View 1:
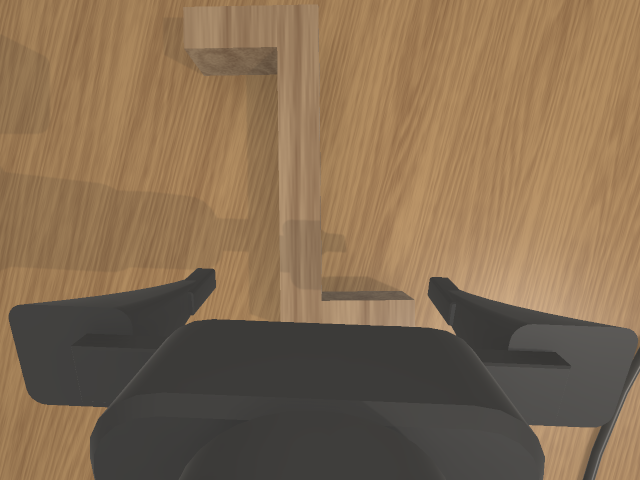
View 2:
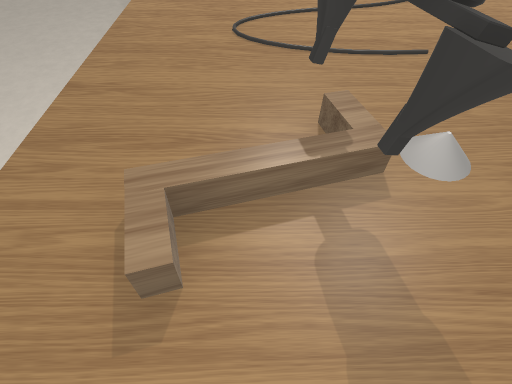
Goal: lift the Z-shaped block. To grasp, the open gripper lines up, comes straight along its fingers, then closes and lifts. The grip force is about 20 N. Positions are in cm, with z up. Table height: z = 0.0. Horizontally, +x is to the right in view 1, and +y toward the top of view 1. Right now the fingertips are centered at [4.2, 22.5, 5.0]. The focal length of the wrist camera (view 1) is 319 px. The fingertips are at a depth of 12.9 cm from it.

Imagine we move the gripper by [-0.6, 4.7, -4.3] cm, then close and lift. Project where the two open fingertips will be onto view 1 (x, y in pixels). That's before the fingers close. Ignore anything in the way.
[231, 181] and [390, 187]

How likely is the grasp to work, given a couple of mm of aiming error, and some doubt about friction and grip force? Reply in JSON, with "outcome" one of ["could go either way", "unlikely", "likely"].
{"outcome": "likely"}

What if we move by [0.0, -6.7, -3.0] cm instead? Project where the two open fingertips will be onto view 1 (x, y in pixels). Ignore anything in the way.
[236, 403] and [408, 410]

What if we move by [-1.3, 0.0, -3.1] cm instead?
[210, 270] and [381, 276]
